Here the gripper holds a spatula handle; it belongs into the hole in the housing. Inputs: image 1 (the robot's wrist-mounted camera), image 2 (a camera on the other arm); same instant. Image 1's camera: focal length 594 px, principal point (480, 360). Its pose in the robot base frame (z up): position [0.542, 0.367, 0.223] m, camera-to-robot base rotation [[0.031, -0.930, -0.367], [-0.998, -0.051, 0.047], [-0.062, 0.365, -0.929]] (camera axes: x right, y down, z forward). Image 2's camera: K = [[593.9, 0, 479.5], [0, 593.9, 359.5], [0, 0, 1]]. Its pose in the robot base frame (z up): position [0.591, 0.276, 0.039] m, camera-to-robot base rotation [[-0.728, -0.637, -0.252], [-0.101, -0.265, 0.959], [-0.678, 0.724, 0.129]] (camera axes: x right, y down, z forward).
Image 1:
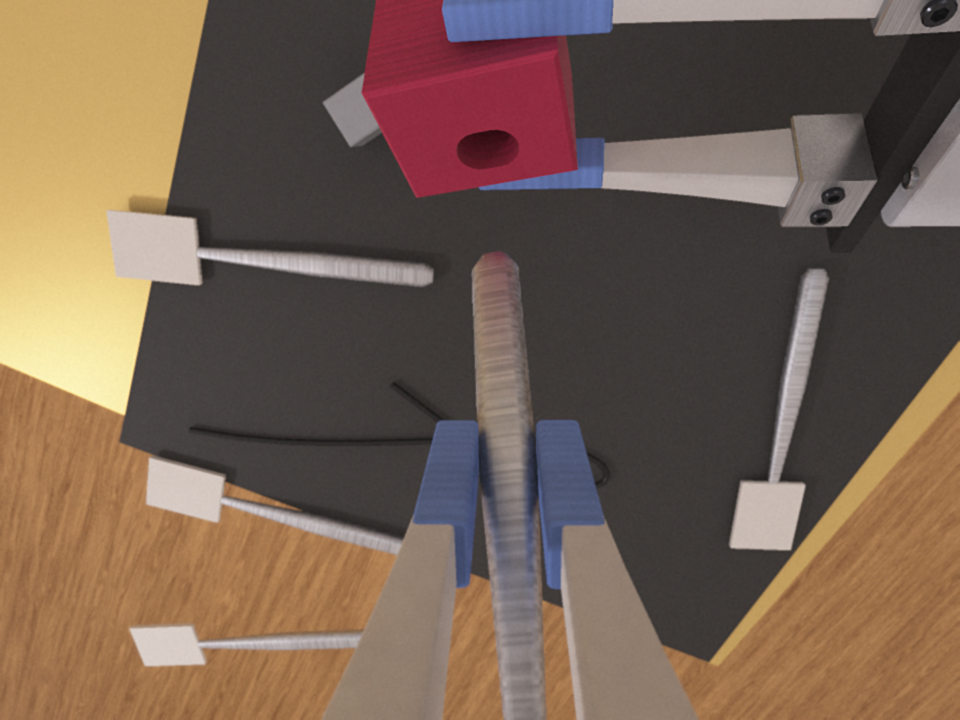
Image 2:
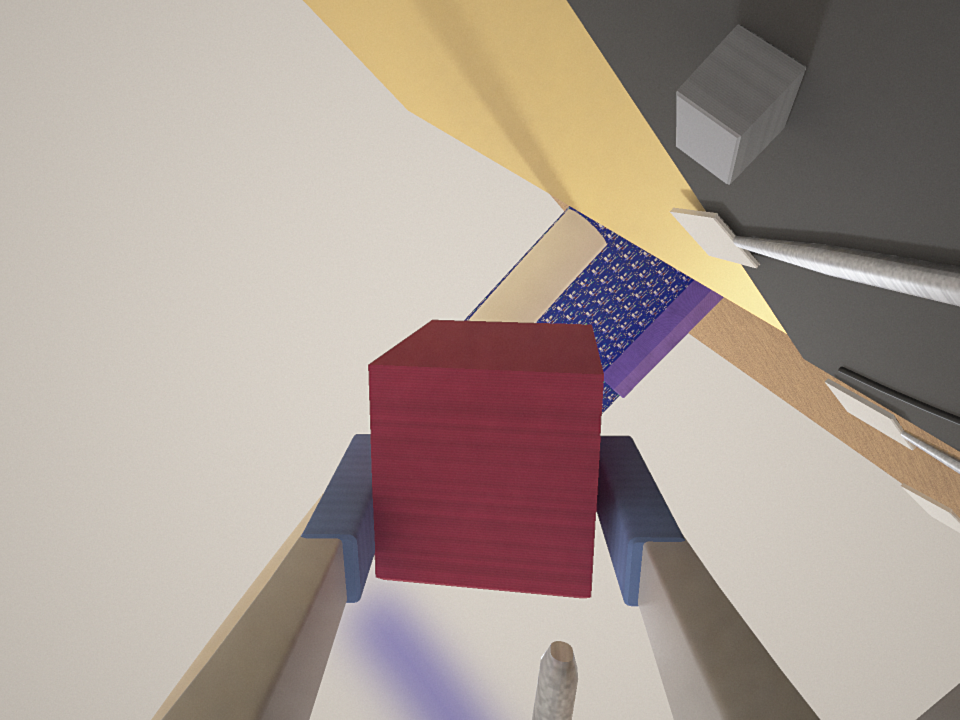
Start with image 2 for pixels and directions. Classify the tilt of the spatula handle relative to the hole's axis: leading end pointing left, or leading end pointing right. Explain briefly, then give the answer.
Leading end at (561, 651)
10 mm back along its center line: (554, 696)
If it were straight, that would be at (559, 694)
The difference has a component of 5.1 px left
At about 5.06 px/mm, that's 5.1 / 5.06 = 1.0 mm
Its back end leans asin(1.0 / 10) = 6° that way, so its leading end points right
Answer: right

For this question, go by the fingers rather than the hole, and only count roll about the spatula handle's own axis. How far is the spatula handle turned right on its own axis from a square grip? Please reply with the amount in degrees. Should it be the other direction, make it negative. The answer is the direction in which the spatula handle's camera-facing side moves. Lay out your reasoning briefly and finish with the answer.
Across its leading end, its midline runs from (550, 649) to (573, 653)
Square in the fingers, that would run from (550, 650) to (572, 651)
So it's rolled about 11° left
Answer: -11

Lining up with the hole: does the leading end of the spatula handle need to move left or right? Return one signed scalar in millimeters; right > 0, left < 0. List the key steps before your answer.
Leading end at (561, 651), hole at (519, 531)
Gap along the axis ≈ 25.3 mm
Pushed straight in, it lands at (567, 534)
Its miss has a component of 48.2 px right
Scale that way ≈ 5.35 px/mm
Offset = 48.2 / 5.35 = 9.0 mm
Answer: -9.0

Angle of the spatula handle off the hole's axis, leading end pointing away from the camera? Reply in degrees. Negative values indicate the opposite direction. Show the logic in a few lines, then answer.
Leading end at (561, 651)
10 mm back along its center line: (554, 696)
If it were straight, that would be at (559, 694)
The difference has a component of 3.3 px toward the camera
At about 3.83 px/mm, that's 3.3 / 3.83 = 0.9 mm
Its back end leans asin(0.9 / 10) = 5° that way, so its leading end points away from the camera
Answer: 5
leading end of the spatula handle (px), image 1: (494, 258)
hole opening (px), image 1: (487, 150)
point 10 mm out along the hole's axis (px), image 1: (486, 182)
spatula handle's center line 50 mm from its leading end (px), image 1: (507, 455)
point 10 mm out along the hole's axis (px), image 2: (517, 578)
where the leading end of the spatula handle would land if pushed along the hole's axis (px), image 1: (495, 176)
